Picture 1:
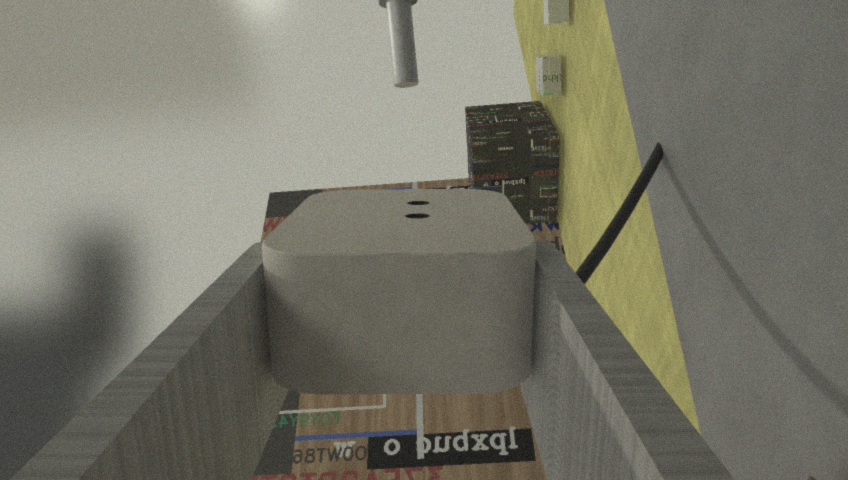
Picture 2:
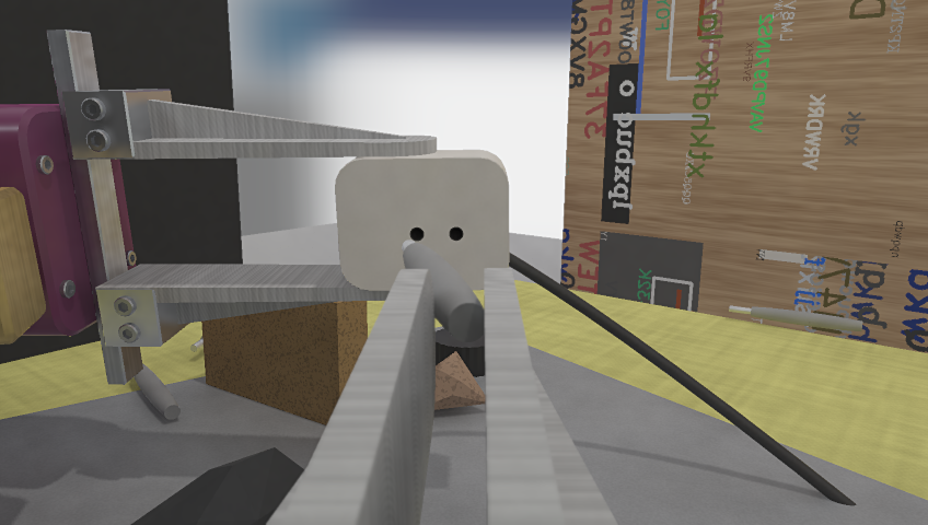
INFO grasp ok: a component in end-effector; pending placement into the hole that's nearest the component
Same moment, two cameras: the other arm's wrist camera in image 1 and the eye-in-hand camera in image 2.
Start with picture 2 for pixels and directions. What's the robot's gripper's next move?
Swing the component's back end 13° left and 5° toward the bottom of the picture, pivoting on its tip. Shift the component 1.4 mm toward the bottom of the picture. Then slide it straight in.
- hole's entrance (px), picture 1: (417, 215)
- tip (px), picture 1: (406, 84)
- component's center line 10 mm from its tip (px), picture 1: (399, 15)
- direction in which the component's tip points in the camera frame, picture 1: [0.10, 1.00, 0.03]
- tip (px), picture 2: (409, 247)
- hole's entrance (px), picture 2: (417, 234)
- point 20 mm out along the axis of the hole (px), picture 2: (409, 253)
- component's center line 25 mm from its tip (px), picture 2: (424, 266)
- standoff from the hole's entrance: 19.3 mm
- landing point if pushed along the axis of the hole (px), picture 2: (416, 229)
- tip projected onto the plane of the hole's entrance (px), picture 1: (408, 215)
